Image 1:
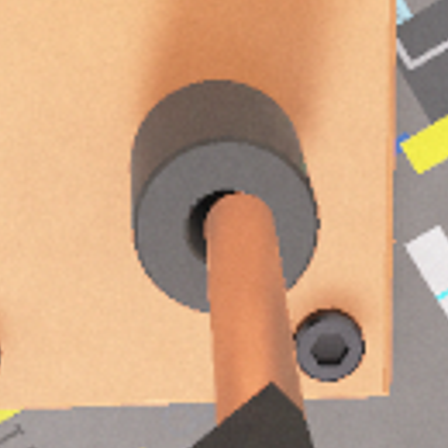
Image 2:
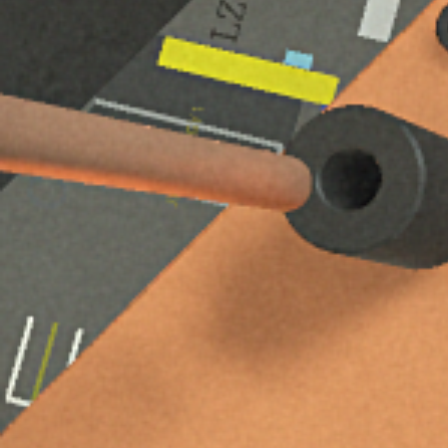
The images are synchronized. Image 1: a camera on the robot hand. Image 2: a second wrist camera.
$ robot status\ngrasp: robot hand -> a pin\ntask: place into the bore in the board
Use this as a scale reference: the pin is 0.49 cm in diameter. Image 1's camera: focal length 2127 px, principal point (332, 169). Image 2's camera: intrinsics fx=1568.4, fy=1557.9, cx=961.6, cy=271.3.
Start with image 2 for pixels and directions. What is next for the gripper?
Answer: Swing the pin's back end 3 deg up in the image, pivoting on its tip. Move the pin 2.1 mm up in the image and 1.8 mm closer to the camera. Then push it straight in.
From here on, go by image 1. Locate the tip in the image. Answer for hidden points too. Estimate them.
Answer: (239, 226)
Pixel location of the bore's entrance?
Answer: (226, 228)
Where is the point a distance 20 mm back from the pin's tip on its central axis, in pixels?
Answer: (250, 320)
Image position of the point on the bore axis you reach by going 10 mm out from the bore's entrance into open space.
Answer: (234, 275)
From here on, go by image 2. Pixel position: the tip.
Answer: (284, 183)
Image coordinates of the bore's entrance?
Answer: (349, 178)
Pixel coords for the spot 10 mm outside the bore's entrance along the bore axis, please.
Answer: (295, 161)
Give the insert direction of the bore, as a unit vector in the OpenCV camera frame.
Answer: [0.07, 0.09, 0.99]
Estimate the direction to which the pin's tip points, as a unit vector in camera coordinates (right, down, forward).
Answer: [0.09, 0.04, 1.00]
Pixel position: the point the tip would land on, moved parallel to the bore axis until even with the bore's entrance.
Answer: (324, 194)
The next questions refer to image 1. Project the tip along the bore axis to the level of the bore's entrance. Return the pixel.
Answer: (234, 194)
